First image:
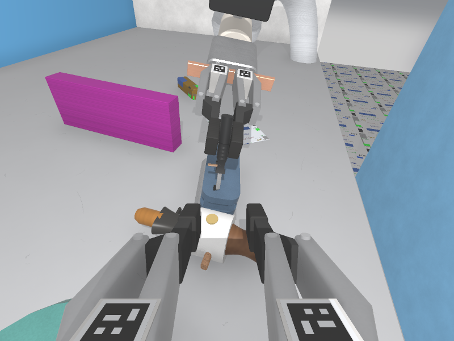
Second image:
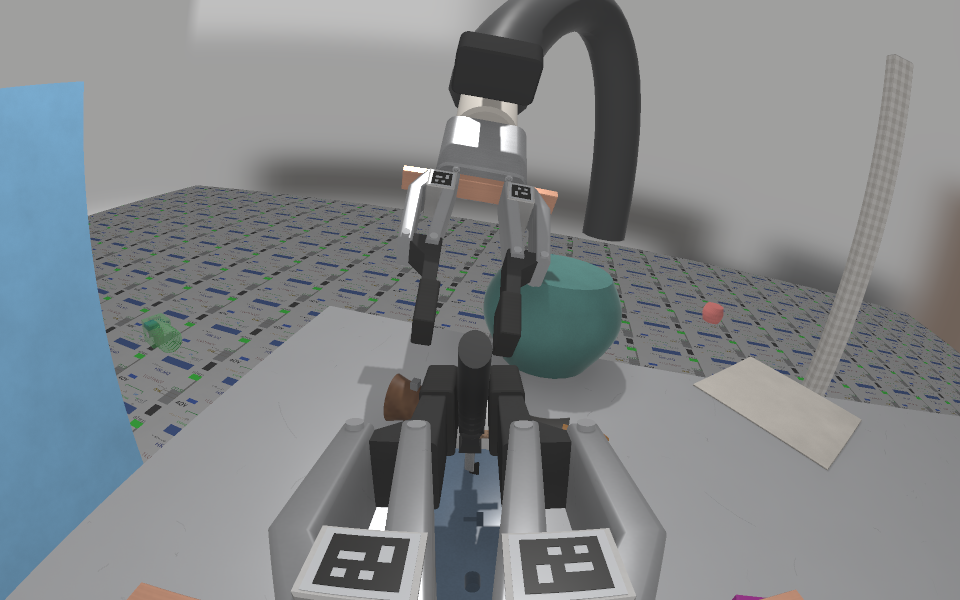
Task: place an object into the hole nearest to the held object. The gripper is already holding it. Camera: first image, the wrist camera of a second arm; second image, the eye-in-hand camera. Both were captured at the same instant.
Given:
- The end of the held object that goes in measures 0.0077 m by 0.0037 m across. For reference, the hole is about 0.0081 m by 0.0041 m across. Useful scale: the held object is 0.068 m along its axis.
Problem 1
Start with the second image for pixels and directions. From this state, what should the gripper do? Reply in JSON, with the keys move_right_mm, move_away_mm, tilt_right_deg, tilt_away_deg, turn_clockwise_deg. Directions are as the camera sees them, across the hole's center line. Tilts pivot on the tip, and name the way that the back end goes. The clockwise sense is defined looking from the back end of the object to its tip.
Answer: {"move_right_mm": 2.0, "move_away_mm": -1.0, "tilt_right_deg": -2, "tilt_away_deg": 17, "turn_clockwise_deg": 0}
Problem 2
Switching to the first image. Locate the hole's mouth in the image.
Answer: (215, 187)
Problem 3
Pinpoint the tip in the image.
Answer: (217, 187)
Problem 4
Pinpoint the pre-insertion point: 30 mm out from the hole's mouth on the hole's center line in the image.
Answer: (220, 163)
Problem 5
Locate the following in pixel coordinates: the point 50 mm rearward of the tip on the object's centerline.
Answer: (224, 136)
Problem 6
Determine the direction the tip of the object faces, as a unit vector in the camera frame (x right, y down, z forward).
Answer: [-0.14, 0.92, 0.37]
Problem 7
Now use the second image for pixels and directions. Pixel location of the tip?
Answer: (469, 464)
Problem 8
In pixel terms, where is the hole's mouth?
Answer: (474, 468)
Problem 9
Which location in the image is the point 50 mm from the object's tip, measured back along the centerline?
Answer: (473, 386)
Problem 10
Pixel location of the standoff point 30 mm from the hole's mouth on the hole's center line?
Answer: (473, 409)
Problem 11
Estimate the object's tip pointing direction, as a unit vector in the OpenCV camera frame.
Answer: [-0.04, 0.77, 0.63]
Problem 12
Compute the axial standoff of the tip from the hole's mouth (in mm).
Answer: 1.4 mm
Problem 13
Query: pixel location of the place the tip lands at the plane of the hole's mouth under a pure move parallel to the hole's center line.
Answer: (469, 466)
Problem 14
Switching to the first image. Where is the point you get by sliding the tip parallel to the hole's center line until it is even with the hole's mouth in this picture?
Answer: (217, 188)
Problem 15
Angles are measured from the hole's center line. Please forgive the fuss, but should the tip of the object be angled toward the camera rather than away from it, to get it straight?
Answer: No
